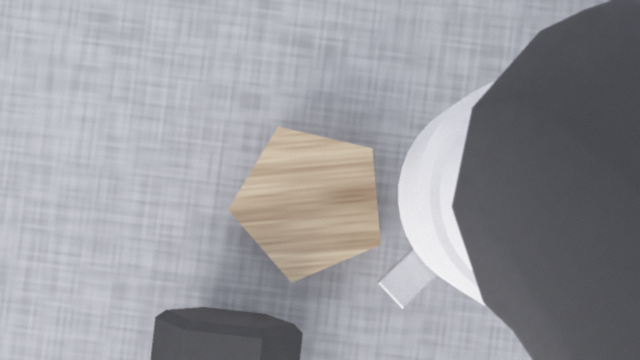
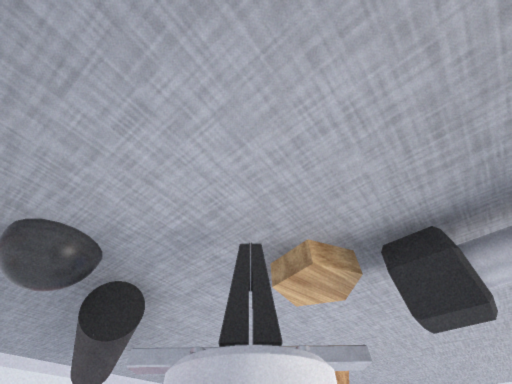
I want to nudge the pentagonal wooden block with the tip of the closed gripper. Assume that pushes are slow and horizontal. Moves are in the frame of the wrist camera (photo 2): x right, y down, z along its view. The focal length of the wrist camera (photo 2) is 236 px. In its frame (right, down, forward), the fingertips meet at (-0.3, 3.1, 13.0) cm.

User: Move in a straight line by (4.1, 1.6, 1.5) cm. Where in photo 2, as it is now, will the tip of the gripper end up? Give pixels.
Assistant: (318, 267)

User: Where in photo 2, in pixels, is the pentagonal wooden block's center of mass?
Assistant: (314, 275)

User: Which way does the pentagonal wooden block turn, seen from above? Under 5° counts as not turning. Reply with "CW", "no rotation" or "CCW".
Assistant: CW
